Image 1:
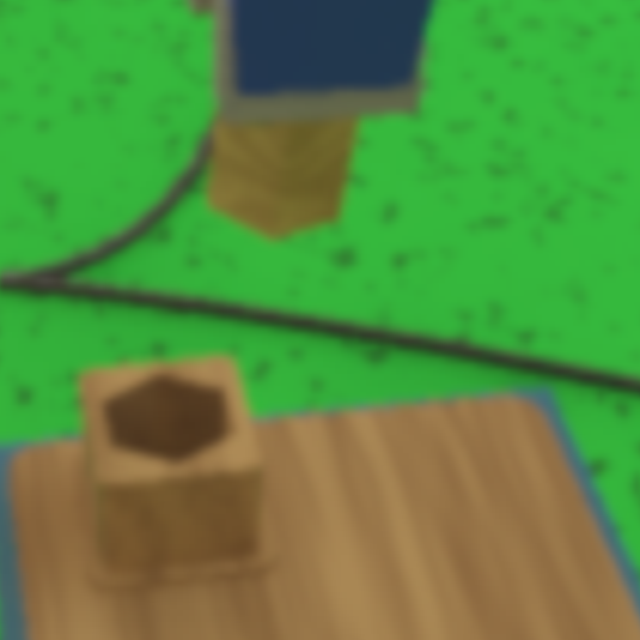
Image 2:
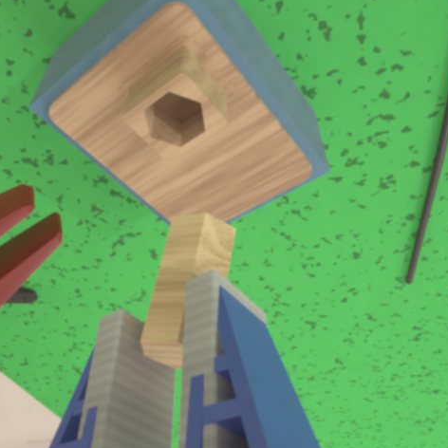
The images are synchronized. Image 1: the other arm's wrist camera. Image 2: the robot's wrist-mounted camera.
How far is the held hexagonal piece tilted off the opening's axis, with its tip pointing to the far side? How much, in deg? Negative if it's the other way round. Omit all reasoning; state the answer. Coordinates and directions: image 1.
14
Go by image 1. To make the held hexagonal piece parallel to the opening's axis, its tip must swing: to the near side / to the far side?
near side
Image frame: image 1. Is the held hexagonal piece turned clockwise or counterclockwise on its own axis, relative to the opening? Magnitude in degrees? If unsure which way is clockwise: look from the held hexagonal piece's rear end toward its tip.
clockwise, 13°
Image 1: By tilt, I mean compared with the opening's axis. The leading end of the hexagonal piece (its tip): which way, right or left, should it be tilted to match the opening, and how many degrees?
Right, 5°
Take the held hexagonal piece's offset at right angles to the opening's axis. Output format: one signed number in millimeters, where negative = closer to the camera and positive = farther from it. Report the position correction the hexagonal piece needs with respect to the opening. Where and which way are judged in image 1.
-2
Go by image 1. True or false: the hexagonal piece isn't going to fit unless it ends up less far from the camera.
True
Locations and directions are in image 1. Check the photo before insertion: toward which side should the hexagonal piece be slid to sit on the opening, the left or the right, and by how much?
The left, 12 mm
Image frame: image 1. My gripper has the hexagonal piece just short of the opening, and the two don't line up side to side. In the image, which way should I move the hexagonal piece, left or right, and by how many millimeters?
Left, 12 mm
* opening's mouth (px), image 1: (168, 417)
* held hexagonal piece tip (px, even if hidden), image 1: (274, 189)
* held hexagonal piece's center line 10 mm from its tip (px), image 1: (284, 123)
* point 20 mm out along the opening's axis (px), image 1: (165, 279)
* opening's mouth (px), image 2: (175, 120)
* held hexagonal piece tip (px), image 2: (203, 230)
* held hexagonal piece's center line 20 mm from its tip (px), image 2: (186, 309)
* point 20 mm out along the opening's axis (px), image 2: (170, 170)
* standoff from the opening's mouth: 30 mm
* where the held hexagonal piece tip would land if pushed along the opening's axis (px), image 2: (204, 149)
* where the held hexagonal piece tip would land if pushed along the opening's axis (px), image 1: (268, 404)
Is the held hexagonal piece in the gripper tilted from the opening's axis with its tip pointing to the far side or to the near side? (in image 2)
near side
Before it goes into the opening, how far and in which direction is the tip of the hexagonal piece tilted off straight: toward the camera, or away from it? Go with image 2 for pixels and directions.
11° toward the camera
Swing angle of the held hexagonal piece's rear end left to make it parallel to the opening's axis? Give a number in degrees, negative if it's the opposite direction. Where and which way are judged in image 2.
-9
